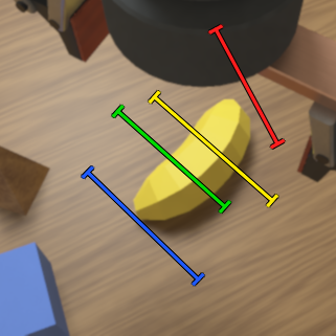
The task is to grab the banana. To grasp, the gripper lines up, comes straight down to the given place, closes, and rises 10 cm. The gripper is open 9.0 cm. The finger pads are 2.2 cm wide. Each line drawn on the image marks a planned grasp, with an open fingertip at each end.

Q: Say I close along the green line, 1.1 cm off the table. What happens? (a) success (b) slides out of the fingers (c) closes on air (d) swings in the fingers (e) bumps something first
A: a
